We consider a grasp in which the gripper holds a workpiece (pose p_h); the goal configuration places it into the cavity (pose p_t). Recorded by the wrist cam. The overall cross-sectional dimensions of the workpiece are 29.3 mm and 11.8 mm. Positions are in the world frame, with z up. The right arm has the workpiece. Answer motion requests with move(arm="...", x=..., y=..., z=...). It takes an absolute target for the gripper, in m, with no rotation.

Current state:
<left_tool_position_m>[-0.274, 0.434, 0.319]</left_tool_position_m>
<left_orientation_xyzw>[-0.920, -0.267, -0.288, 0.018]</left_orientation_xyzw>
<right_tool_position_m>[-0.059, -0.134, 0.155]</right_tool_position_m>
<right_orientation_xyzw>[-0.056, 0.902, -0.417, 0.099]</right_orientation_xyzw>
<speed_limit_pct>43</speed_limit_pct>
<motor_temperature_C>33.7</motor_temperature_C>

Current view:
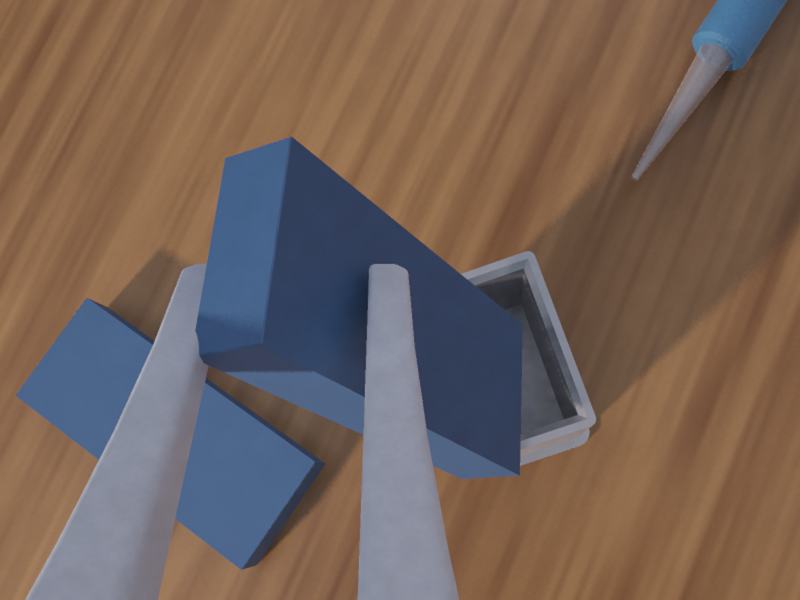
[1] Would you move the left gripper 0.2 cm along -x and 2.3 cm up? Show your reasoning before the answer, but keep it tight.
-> Now at [-0.274, 0.434, 0.319]
Move by [-0.002, 0.000, 0.023]
x: -0.274 - 0.002 = -0.276
y: 0.434 + 0.000 = 0.434
z: 0.319 + 0.023 = 0.342
So: move(arm="left", x=-0.276, y=0.434, z=0.342)
